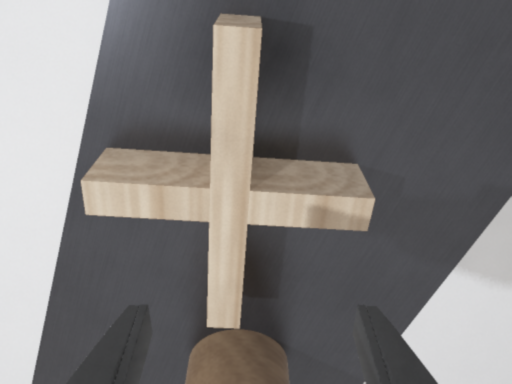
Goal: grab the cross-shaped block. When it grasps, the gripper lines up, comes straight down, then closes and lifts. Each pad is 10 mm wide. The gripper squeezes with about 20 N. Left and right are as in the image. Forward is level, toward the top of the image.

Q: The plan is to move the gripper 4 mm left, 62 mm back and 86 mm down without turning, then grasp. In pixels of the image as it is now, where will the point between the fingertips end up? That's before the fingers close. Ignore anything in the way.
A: (246, 279)

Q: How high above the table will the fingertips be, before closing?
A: 20 mm

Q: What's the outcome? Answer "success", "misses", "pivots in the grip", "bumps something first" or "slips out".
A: success

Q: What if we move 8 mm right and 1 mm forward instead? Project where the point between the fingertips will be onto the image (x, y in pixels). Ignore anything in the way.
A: (286, 313)

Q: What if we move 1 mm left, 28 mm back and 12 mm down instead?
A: (250, 358)

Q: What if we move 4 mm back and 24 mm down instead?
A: (253, 269)
